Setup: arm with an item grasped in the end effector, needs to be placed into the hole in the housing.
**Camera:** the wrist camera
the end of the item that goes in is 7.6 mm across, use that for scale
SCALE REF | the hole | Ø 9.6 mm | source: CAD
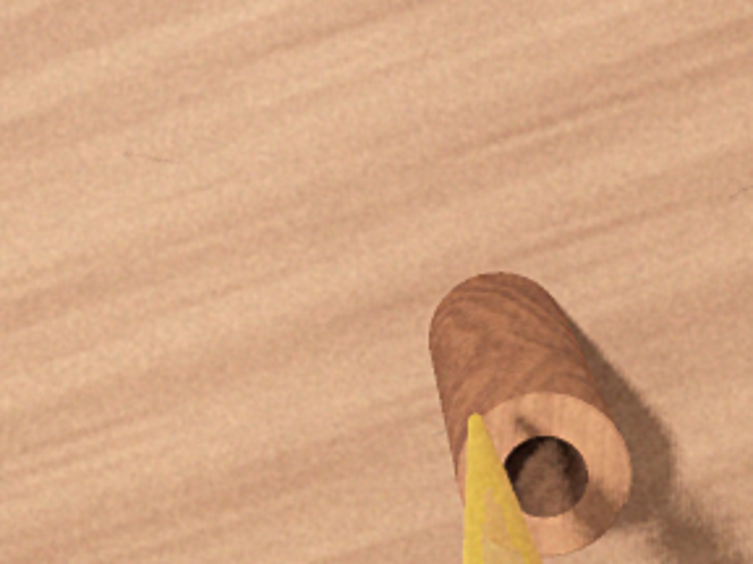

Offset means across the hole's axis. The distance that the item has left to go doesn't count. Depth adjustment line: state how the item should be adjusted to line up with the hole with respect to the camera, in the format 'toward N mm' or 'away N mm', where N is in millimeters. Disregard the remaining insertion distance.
away 17.4 mm
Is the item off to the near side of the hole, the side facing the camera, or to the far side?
near
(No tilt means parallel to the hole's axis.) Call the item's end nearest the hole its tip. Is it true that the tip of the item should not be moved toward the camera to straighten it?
No
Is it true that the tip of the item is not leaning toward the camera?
Yes
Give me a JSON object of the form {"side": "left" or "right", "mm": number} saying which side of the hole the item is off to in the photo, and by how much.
{"side": "left", "mm": 5.1}
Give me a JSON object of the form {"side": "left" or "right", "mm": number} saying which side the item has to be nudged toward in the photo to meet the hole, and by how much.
{"side": "right", "mm": 5.1}
